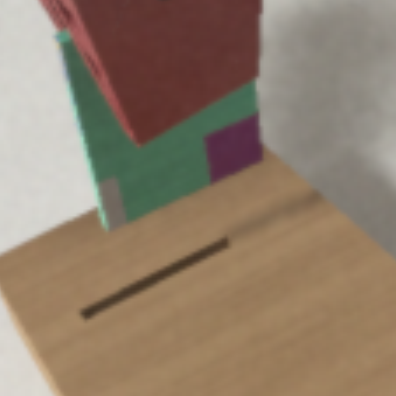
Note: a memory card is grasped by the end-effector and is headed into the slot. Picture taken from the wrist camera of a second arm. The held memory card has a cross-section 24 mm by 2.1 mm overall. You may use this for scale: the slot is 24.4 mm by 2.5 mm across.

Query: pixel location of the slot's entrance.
[157, 277]

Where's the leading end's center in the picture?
[184, 192]

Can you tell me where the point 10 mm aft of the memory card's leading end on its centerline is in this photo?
[174, 138]

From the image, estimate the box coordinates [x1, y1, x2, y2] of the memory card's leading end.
[102, 153, 263, 233]

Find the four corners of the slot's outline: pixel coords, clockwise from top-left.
[78, 311], [227, 235], [235, 243], [84, 320]

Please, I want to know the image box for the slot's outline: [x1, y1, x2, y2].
[78, 235, 235, 320]

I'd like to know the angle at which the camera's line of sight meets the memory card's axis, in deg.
46 deg

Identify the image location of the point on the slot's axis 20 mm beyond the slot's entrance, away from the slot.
[122, 163]

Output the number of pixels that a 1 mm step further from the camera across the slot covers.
4.5

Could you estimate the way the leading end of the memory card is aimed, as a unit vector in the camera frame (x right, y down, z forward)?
[0.00, 0.61, 0.79]

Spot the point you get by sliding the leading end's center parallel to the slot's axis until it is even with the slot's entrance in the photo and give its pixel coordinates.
[201, 253]

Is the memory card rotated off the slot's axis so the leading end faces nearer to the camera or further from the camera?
Further

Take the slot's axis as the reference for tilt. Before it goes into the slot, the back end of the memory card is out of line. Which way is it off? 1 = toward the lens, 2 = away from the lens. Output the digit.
1

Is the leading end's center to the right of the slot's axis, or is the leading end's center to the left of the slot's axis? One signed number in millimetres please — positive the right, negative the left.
+6.9

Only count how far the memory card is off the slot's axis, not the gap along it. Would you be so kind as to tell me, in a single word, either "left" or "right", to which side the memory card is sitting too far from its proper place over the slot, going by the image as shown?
right
